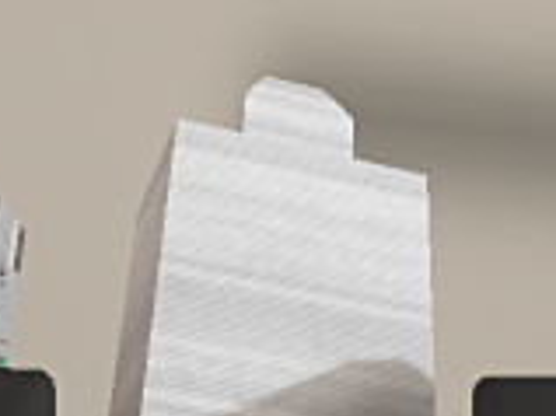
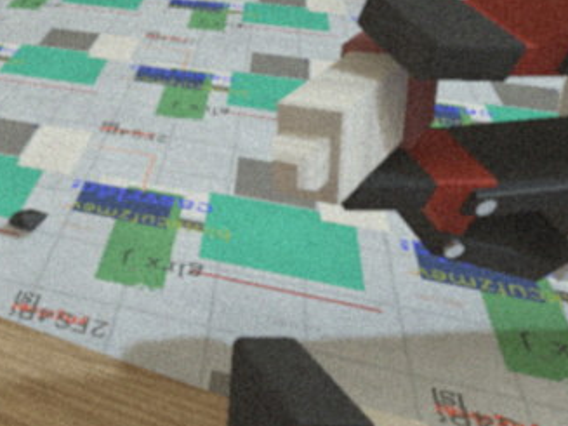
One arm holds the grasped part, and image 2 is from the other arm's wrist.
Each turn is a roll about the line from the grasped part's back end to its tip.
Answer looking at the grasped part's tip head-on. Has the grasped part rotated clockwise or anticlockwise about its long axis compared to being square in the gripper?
Anticlockwise
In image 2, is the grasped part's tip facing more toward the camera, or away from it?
Toward
